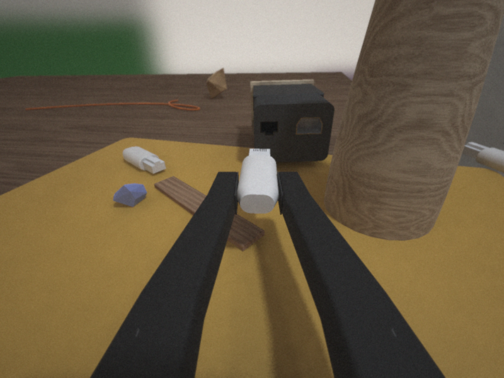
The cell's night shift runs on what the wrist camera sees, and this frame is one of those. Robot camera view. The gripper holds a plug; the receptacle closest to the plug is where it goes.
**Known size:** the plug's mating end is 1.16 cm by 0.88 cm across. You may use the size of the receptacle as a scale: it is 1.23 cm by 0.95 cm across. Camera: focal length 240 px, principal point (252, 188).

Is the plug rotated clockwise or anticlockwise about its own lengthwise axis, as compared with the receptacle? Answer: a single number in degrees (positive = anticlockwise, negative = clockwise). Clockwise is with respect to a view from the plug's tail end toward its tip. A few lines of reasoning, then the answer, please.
Across its tip, its midline runs from (249, 153) to (269, 154)
Matched to the receptacle, that would run from (249, 154) to (269, 153)
So it's rolled about 2° clockwise
Answer: -2
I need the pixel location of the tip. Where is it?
(259, 153)
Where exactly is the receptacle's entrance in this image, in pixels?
(269, 127)
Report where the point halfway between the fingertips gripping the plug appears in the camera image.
(257, 180)
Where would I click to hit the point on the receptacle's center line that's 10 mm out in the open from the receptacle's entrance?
(270, 131)
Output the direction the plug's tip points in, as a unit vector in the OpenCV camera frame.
[0.05, -0.52, 0.85]
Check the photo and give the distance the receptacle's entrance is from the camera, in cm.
18.7 cm
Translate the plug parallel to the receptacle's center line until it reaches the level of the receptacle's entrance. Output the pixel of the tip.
(258, 129)
